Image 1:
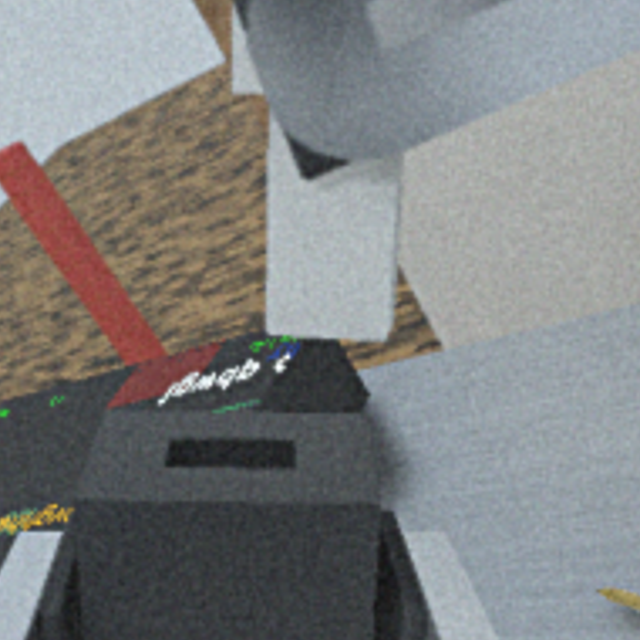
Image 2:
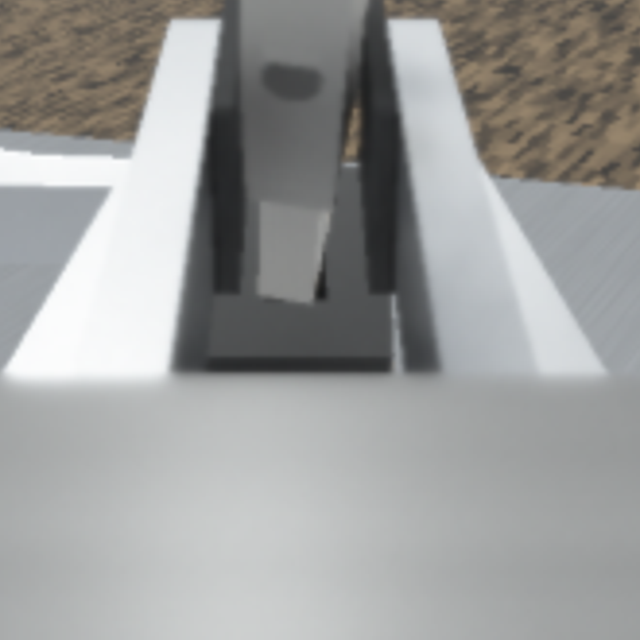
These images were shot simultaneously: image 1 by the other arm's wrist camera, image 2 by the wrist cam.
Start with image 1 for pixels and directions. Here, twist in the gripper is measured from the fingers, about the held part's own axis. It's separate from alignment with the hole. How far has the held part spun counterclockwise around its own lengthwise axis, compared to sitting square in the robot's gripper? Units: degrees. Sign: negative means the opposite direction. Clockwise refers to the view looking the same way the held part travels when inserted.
-10

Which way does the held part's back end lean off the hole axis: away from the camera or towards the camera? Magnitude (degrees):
Away, 2°

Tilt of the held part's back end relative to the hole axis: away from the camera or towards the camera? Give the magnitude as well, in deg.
Away, 2°

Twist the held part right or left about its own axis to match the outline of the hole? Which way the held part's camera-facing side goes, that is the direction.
Right
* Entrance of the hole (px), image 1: (231, 453)
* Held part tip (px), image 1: (330, 330)
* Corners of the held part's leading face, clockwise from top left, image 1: (280, 319), (390, 325), (384, 341), (269, 334)
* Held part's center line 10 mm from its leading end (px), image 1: (335, 200)
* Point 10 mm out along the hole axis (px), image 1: (230, 338)
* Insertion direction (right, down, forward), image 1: [0.00, 0.86, 0.51]
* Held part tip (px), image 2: (294, 260)
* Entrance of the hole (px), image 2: (295, 256)
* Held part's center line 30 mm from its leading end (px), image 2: (307, 38)
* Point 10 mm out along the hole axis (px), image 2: (295, 197)
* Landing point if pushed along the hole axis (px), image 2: (295, 321)
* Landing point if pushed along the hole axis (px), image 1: (326, 454)
